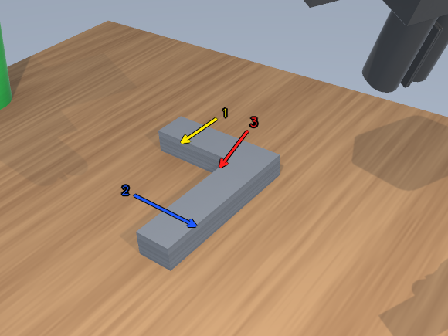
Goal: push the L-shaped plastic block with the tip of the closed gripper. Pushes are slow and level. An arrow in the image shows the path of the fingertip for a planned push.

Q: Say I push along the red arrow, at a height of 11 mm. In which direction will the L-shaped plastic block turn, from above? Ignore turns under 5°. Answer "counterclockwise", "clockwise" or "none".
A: none
